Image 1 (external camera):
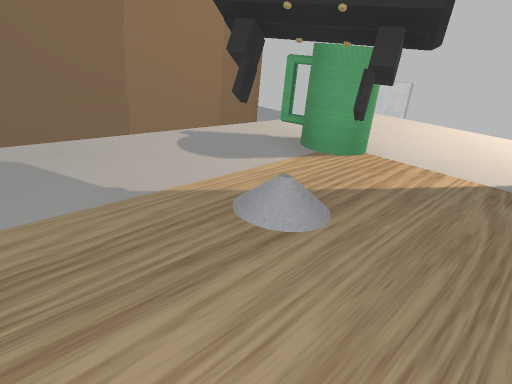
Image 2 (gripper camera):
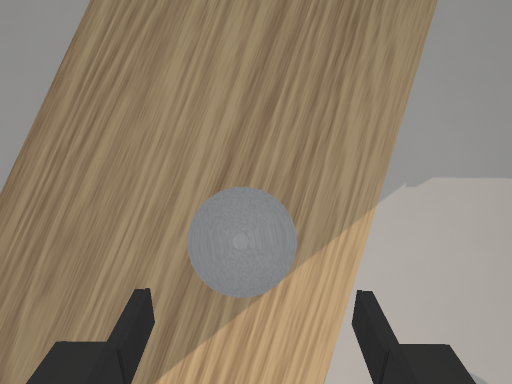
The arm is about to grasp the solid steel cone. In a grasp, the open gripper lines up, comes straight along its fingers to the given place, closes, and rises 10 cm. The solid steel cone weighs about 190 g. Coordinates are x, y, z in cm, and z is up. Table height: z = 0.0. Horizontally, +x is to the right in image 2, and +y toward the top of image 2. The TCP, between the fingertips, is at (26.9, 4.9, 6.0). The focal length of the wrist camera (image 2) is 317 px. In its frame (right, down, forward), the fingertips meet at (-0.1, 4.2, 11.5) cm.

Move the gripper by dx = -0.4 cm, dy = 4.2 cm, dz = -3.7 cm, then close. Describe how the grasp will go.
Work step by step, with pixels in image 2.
Open fingertips: (172, 202) and (319, 203)
Their height above the table: 2.3 cm
Way in: clear.
Between the pads: nothing. They close 0.3 cm to the side of it.
Answer: The fingers miss it, and close on air.

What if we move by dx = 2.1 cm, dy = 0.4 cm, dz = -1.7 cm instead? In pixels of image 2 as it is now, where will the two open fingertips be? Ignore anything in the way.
(217, 286) and (392, 288)

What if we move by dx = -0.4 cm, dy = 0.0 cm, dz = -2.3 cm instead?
(161, 293) and (328, 295)

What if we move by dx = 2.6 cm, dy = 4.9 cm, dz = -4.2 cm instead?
(233, 189) and (374, 191)

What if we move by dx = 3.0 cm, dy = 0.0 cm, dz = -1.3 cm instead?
(238, 297) and (418, 298)
